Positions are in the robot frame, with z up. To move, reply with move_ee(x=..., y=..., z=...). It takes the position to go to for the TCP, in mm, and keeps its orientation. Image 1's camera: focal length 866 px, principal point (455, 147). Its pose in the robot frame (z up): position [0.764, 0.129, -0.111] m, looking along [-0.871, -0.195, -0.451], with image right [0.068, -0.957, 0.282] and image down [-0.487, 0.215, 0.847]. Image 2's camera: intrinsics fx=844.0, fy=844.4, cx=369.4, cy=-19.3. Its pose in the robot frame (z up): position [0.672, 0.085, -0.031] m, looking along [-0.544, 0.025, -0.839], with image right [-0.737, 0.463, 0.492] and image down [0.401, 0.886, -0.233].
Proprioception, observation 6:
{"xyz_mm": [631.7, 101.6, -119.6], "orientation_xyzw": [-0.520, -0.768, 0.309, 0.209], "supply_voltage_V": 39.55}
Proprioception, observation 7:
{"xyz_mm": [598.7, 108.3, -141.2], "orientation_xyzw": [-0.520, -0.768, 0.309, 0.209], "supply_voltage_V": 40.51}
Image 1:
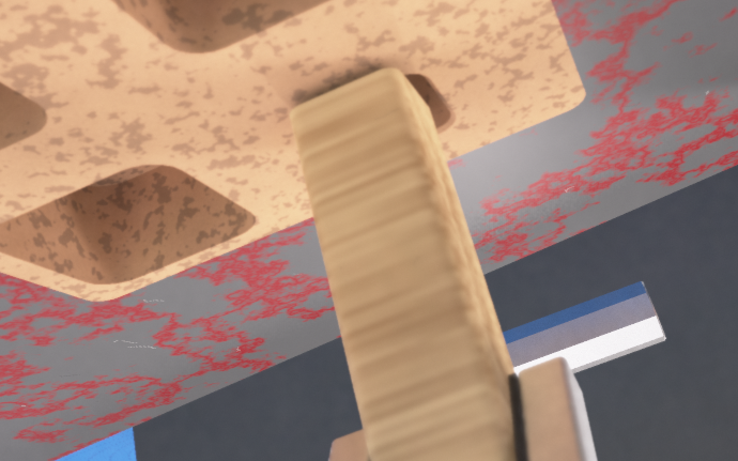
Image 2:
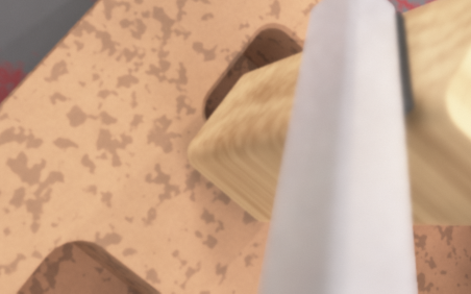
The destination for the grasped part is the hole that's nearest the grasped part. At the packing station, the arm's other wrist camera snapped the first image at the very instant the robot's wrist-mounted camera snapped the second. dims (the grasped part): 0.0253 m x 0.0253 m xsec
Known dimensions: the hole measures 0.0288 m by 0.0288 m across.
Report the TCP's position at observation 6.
[631.7, 101.6, -119.6]
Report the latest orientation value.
[-0.520, -0.768, 0.309, 0.209]
